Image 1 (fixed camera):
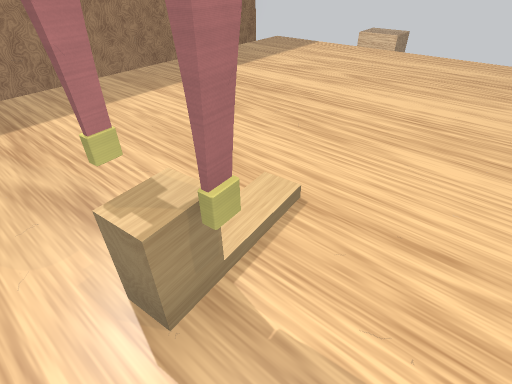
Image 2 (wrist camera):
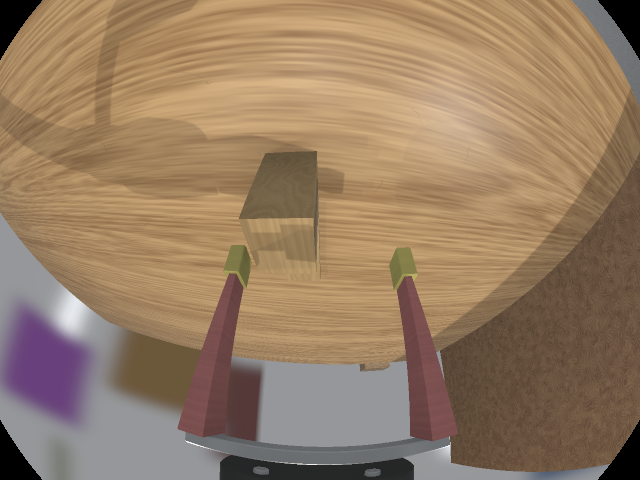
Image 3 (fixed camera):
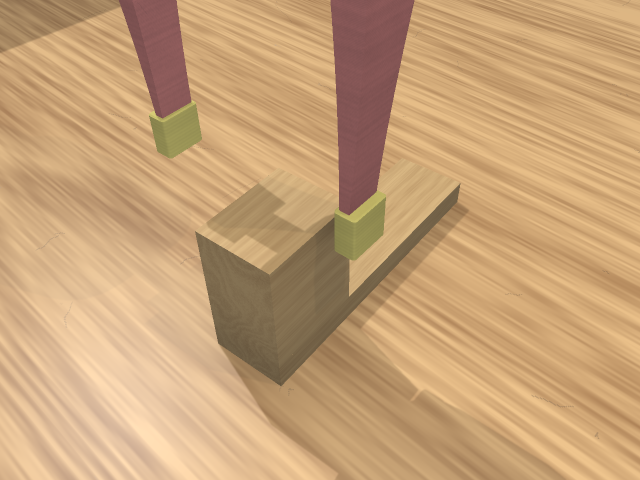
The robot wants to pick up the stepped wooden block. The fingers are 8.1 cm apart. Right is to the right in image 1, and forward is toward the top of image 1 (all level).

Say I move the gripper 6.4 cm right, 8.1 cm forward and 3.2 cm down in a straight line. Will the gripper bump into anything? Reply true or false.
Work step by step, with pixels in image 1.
Path of the gripper's tip: [156, 183] to [273, 158]
Height above the table: 5.4 cm to 2.2 cm
Nothing is in the way.
Answer: false
